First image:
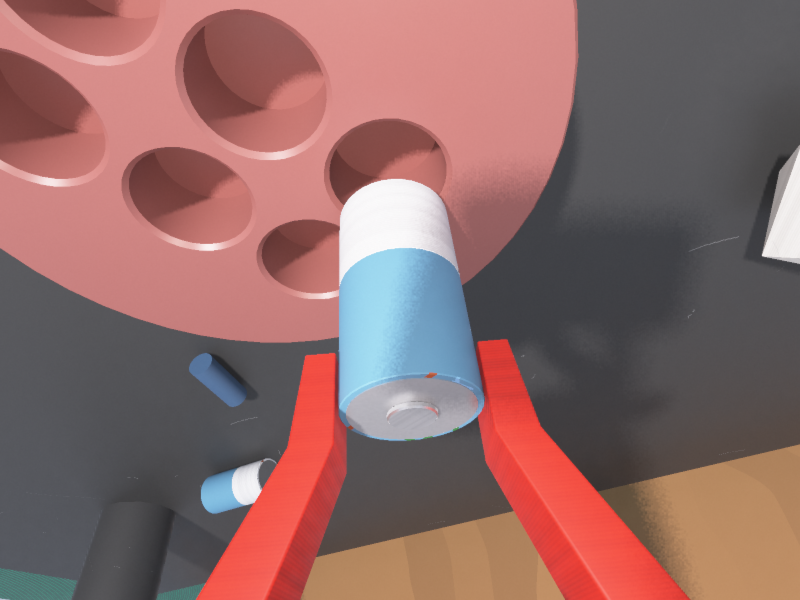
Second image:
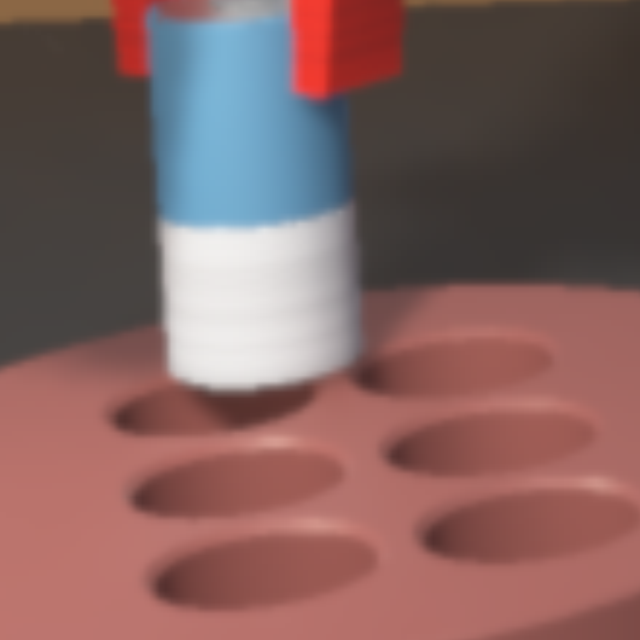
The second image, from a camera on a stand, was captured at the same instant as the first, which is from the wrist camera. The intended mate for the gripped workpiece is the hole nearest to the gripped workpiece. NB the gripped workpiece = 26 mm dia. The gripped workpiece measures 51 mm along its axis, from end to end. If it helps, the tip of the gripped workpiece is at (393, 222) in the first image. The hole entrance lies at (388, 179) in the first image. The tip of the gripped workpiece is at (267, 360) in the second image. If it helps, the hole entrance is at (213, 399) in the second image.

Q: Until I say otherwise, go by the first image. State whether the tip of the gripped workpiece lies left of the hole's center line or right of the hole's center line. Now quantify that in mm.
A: right, 0.3 mm

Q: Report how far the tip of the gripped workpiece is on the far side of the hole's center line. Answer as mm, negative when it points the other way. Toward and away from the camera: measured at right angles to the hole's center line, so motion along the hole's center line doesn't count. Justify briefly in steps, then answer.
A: The first image: tip at (393, 222), hole at (388, 179)
The second image: tip at (267, 360), hole at (213, 399)
Let g be the gap along the axis, d the offset away from the first image's camera, and s the offset to the right in the first image
s ≈ 0.3 mm
In the first image it looks 10.2 mm out along the axis: 0.57 g + 0.82 d = 10.2
In the second image it looks 4.3 mm out along the axis: 0.95 g + 0.22 d + 0.22 s = 4.3
Solving: g = 1.9 mm, d = 11.1 mm
Final answer: 11.1

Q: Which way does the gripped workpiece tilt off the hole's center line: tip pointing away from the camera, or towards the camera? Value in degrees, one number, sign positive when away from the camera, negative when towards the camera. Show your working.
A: Tip at (393, 222)
50 mm back along its center line: (412, 412)
If it were straight, that would be at (409, 407)
The difference has a component of 5.6 px away from the camera
At about 2.78 px/mm, that's 5.6 / 2.78 = 2.0 mm
Its rear end leans asin(2.0 / 50) = 2° that way, so its tip points towards the camera
Final answer: -2
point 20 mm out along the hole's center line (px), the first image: (393, 237)
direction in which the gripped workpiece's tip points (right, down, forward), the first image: [-0.07, -0.77, 0.63]
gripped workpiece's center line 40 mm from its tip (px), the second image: (248, 74)
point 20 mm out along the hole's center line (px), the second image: (200, 256)
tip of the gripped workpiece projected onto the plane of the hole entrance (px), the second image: (268, 372)
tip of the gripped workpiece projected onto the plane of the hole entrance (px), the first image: (393, 217)
